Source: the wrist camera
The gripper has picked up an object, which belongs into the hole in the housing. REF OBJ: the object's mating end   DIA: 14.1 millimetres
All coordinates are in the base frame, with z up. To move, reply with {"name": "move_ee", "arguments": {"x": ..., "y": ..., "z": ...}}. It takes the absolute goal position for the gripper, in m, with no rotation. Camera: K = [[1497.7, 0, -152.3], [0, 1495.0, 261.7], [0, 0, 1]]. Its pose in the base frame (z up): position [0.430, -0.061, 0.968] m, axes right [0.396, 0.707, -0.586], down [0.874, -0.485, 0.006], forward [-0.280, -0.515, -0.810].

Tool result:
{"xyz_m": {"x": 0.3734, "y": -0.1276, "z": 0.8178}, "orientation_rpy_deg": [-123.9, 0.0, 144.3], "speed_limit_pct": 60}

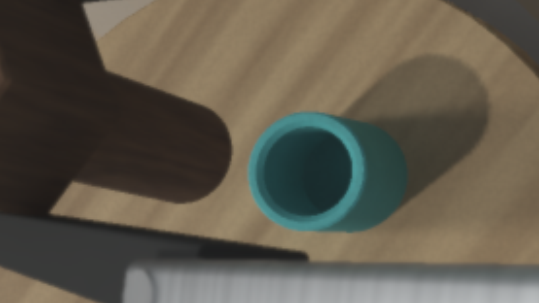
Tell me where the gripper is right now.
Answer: {"x": 0.3734, "y": -0.1276, "z": 0.8178}

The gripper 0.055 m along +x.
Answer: {"name": "move_ee", "arguments": {"x": 0.4284, "y": -0.1276, "z": 0.8178}}

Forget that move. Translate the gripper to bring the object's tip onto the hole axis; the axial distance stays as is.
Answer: {"name": "move_ee", "arguments": {"x": 0.3757, "y": -0.1252, "z": 0.8178}}
